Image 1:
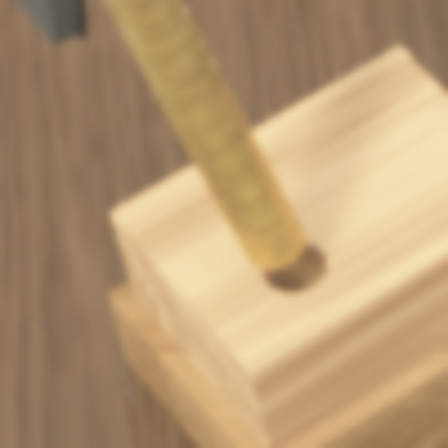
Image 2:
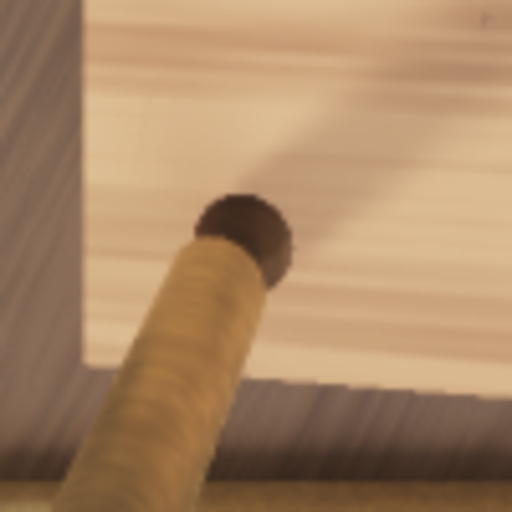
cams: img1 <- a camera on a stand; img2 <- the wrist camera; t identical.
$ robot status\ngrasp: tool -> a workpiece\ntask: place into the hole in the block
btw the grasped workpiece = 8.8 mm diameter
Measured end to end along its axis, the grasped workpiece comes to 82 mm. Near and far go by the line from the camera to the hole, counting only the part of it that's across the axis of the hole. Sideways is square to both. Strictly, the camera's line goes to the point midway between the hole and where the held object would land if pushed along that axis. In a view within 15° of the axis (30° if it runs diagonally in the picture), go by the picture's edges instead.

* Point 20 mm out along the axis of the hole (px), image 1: (274, 183)
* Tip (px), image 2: (216, 290)
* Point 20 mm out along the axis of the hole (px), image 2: (229, 380)
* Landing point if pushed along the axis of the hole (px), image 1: (283, 274)
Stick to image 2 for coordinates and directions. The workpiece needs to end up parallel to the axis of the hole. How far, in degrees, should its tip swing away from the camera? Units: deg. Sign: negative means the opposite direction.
-2
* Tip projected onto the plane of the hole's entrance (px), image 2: (222, 243)
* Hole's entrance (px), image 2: (243, 244)
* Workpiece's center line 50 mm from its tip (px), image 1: (163, 37)
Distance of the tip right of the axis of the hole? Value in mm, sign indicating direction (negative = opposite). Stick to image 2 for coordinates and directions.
-2
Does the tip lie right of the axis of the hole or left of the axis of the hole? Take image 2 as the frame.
Left
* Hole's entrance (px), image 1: (294, 267)
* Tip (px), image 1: (275, 243)
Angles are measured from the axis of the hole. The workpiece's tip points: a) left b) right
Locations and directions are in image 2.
b
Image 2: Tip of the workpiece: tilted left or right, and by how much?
Right by 8°
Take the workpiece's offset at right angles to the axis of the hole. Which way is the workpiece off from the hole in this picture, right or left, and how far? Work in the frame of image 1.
Left, 2 mm
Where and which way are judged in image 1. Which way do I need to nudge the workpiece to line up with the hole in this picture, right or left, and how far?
Right, 2 mm
